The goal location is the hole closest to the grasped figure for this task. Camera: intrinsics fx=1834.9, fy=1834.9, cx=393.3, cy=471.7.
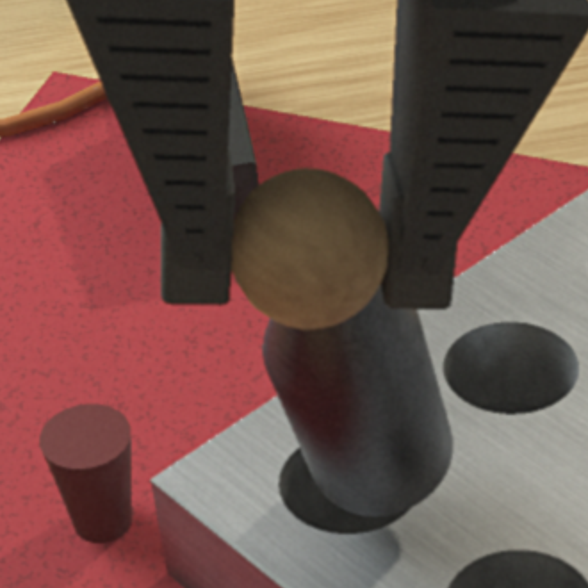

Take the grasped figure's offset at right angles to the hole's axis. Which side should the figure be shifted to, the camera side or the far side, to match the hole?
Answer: The far side, 3.0 mm.
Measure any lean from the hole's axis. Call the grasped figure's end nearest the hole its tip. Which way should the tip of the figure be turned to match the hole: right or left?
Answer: Left
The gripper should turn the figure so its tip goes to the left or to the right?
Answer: So the tip goes to the left.
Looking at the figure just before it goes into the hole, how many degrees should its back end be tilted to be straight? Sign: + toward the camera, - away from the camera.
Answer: -17°
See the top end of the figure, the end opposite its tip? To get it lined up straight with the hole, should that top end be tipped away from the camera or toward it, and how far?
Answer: Away from the camera, 17 degrees.
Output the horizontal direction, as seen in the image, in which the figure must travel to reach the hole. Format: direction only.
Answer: left
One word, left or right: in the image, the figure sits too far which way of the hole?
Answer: right
